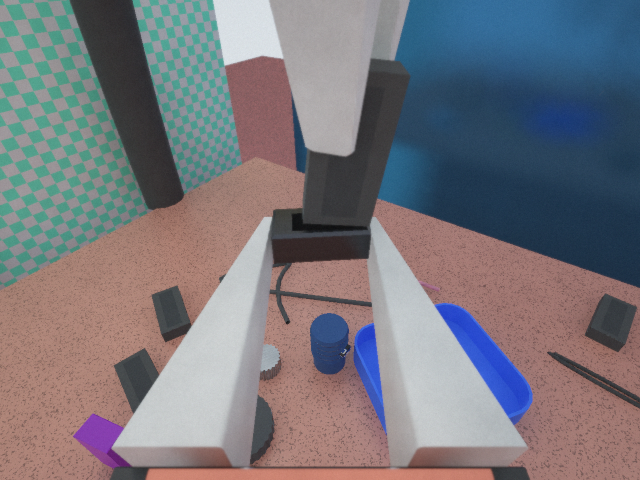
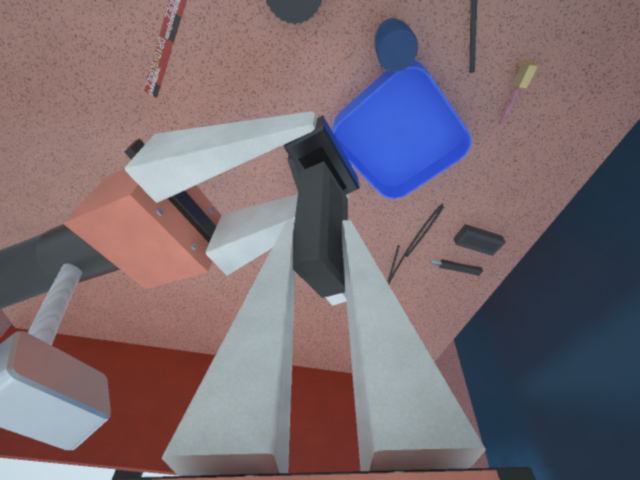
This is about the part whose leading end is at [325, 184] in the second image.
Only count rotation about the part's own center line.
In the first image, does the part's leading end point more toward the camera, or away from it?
Away
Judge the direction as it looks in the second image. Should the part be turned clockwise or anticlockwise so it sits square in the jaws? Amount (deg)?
Clockwise, 28°
